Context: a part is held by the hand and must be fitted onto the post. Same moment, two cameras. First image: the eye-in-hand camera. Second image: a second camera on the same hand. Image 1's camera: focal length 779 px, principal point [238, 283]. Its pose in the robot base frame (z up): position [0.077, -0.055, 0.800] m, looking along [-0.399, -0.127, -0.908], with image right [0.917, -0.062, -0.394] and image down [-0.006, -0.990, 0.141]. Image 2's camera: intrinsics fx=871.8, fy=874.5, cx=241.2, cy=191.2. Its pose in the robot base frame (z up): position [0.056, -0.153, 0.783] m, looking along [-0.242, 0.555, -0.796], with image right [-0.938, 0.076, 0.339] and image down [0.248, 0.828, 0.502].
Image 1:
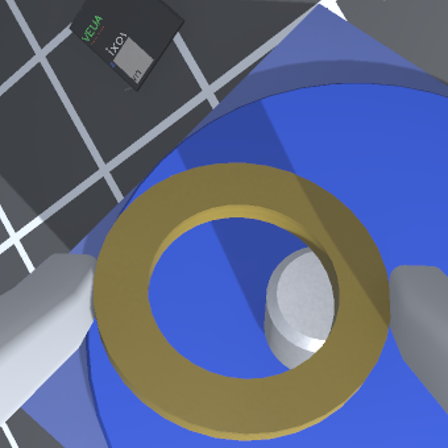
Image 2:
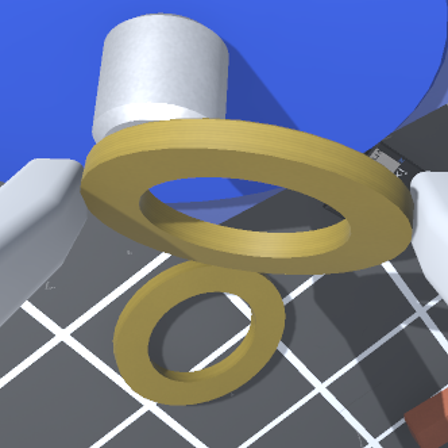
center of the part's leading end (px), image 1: [242, 298]
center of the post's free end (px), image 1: [324, 294]
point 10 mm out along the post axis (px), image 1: [330, 275]
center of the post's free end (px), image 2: [157, 148]
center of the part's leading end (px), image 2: [248, 194]
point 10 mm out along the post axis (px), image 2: [152, 201]
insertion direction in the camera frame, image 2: [0.04, -0.89, 0.46]
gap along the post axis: 11 mm
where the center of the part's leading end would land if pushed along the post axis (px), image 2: [250, 135]
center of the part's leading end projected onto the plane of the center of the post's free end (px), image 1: [242, 317]
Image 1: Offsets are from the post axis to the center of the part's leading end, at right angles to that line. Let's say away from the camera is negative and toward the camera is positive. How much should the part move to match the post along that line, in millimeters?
-7 mm
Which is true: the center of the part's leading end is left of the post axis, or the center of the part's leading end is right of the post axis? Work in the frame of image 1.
left
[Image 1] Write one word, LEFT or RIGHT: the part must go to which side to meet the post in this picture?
RIGHT
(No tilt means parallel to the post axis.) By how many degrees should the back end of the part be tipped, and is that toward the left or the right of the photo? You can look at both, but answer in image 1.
5.2°, toward the left.
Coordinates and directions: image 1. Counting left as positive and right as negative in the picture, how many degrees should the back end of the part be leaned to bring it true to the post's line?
5.2°
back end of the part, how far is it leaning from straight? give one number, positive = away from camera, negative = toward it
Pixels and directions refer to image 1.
+5.4°
